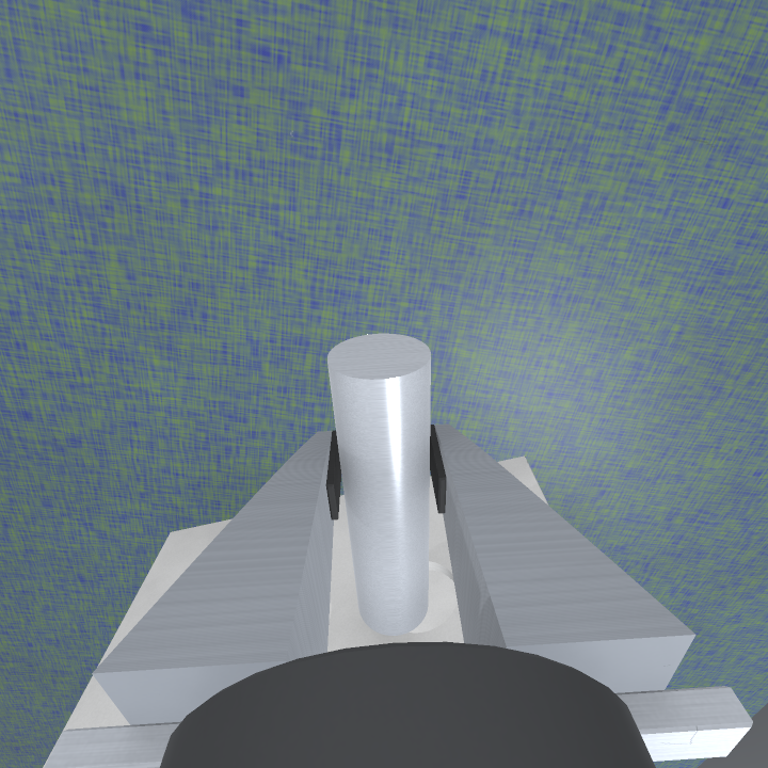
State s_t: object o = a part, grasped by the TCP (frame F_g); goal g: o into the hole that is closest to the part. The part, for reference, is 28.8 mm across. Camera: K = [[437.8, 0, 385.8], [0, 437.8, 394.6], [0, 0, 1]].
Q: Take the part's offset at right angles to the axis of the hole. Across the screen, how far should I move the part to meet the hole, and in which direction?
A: 10.9 mm to the right

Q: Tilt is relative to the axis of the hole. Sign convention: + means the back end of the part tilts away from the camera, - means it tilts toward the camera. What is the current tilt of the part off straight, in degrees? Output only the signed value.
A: -5

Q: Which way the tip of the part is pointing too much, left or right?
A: It points too much to the left.

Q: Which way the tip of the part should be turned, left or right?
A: It should be turned to the right.
